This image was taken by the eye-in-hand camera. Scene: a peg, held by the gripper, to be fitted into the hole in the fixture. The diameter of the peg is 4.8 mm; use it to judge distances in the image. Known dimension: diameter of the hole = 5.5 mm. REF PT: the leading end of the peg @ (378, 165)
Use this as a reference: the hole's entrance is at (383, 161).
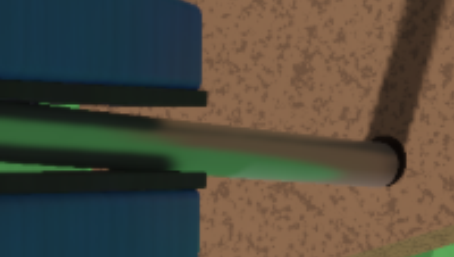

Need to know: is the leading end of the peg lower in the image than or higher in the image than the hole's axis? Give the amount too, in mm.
0.5 mm lower
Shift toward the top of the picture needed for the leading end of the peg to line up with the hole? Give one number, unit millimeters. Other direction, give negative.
+0.5
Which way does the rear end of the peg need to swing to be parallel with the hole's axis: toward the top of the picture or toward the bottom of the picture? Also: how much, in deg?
0°
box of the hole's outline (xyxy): [361, 135, 406, 186]
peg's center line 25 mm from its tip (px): (249, 153)
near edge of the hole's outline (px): (406, 163)
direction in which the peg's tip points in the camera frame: [0.47, 0.06, 0.88]
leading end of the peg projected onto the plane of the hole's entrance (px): (378, 165)
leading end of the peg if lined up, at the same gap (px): (383, 160)
